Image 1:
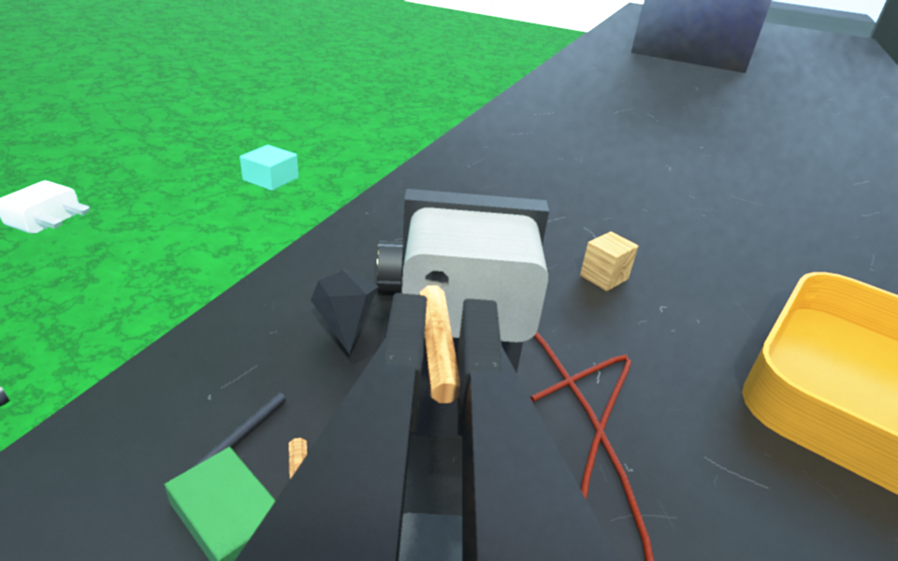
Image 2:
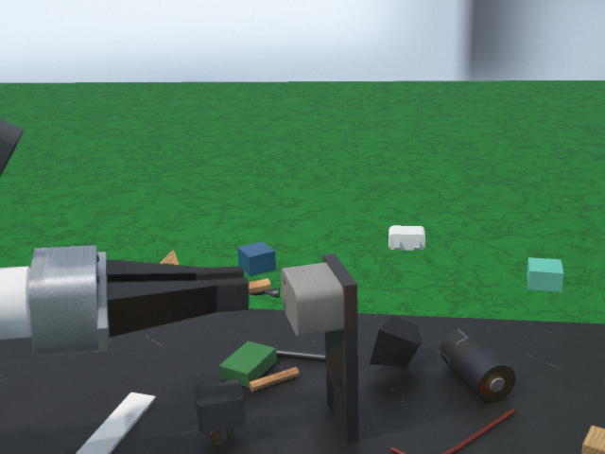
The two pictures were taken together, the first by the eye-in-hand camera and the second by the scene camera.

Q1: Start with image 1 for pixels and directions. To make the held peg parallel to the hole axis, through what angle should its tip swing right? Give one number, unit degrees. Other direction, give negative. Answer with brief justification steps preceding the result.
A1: Tip at [431, 295]
30 mm back along its center line: [441, 360]
If it were straight, that would be at [426, 359]
The difference has a component of 14.5 px right
At about 3.67 px/mm, that's 14.5 / 3.67 = 4.0 mm
Its back end leans asin(4.0 / 30) = 8° that way, so its tip points left
Answer: +8
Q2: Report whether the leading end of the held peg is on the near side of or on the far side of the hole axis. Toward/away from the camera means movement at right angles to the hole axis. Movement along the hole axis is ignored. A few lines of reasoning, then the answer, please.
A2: Image 1: tip at [431, 295], hole at [436, 280]
Image 2: tip at [269, 284], hole at [284, 284]
Let g be the gap along the axis, d the offset away from image 1's camera, and s the offset to the right in image 1
s ≈ -1.4 mm
In image 1 it looks 4.7 mm out along the axis: 0.57 g + 0.82 d + 0.01 s = 4.7
In image 2 it looks 10.6 mm out along the axis: 0.98 g + 0.08 d - 0.16 s = 10.6
Solving: g = 10.7 mm, d = -1.7 mm
Answer: near side
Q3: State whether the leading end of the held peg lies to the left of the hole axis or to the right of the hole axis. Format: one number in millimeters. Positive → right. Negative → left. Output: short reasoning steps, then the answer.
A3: Tip at [431, 295], hole at [436, 280]
Gap along the axis ≈ 10.7 mm
Pushed straight in, it lands at [433, 276]
Its miss has a component of 4.1 px left
Scale that way ≈ 3.03 px/mm
Offset = 4.1 / 3.03 = 1.4 mm
Answer: -1.4
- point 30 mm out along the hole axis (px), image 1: [432, 339]
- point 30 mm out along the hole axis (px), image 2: [242, 290]
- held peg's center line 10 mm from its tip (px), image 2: [255, 286]
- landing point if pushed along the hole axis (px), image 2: [284, 282]
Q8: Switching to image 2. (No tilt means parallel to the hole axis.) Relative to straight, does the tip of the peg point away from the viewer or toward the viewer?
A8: away
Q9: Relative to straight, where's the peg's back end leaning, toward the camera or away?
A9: It's leaning toward the camera.
